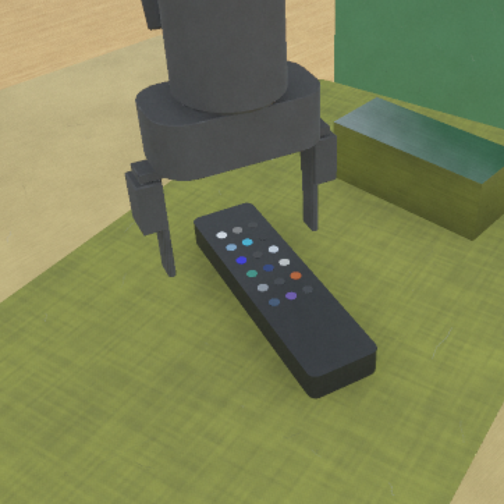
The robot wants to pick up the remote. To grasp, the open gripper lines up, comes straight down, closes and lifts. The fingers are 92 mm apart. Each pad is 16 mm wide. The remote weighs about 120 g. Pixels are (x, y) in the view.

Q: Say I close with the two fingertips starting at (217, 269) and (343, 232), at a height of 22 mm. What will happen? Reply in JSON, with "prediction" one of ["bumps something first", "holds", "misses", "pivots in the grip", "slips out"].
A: {"prediction": "misses"}
